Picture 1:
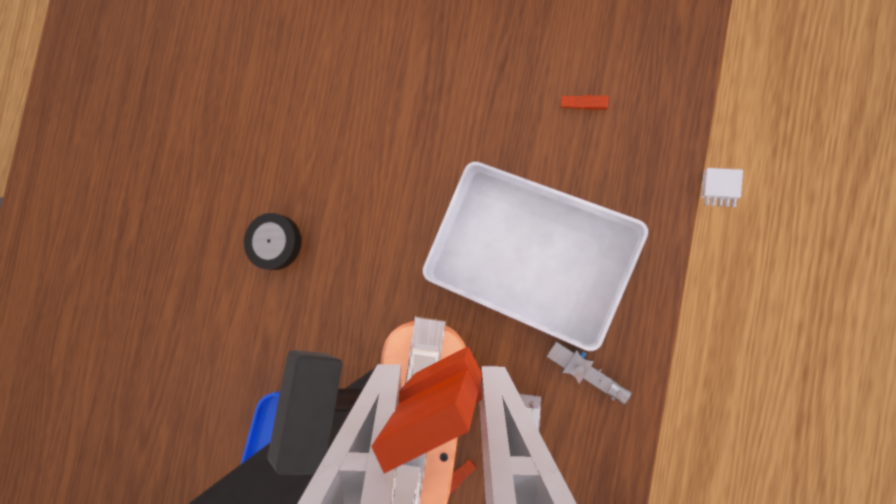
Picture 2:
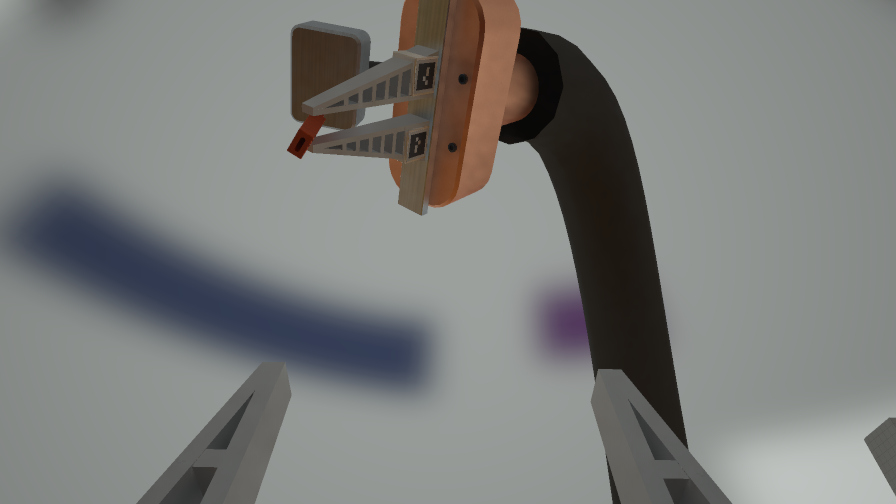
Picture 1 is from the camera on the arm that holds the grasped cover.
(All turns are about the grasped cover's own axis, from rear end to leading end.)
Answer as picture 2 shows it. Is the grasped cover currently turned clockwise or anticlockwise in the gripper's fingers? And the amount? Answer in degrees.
28° clockwise
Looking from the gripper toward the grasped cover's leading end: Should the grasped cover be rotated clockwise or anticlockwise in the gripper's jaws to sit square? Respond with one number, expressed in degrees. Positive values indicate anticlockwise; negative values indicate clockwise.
-28
